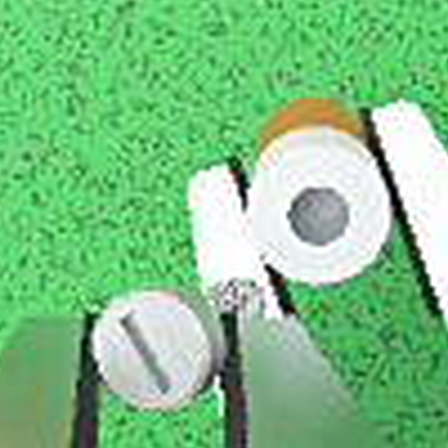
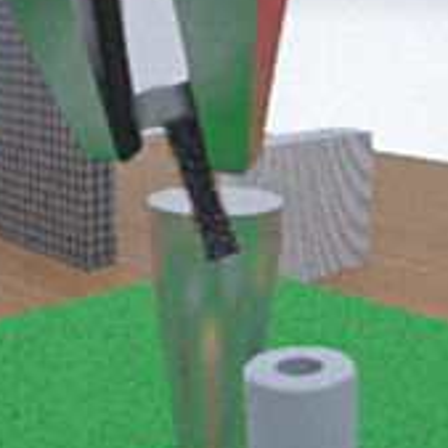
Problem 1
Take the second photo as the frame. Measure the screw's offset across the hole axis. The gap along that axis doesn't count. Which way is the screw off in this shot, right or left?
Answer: It's off to the left.

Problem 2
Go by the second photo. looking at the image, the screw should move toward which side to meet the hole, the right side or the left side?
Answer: the right side

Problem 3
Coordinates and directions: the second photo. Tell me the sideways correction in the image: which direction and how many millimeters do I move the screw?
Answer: Right, 10 mm

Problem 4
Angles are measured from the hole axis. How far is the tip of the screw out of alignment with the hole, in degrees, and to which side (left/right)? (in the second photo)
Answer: 16 degrees, right

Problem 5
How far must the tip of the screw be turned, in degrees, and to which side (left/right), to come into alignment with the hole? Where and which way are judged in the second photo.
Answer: 16 degrees, left

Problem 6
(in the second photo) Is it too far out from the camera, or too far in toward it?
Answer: Too far in toward the camera, 2 mm.

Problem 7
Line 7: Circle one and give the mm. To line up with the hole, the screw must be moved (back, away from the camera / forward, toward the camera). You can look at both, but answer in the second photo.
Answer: Back, away from the camera, 2 mm

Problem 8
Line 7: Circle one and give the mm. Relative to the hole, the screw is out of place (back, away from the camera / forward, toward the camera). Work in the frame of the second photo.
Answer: Forward, toward the camera, 2 mm

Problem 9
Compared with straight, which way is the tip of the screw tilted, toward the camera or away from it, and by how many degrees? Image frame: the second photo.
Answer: Toward the camera, 10°

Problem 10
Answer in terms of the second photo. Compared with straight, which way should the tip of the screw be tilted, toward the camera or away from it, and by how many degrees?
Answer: Away from the camera, 10°

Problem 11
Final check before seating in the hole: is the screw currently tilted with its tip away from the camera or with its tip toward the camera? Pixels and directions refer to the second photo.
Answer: It is tilted with its tip 10° toward the camera.
